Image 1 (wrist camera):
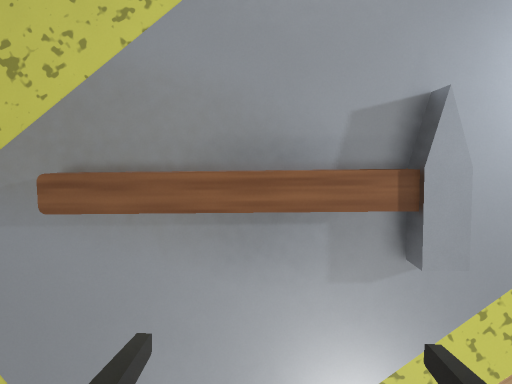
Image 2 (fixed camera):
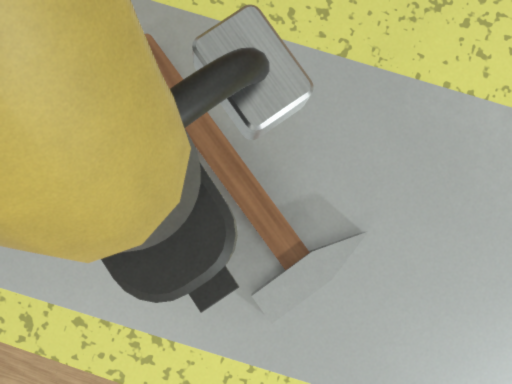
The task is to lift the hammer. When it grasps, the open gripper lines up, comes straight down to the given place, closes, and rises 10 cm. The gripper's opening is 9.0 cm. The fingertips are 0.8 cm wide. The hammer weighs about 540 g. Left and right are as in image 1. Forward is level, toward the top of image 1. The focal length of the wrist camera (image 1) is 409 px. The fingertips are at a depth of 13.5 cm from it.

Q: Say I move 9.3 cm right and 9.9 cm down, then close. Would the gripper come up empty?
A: Yes
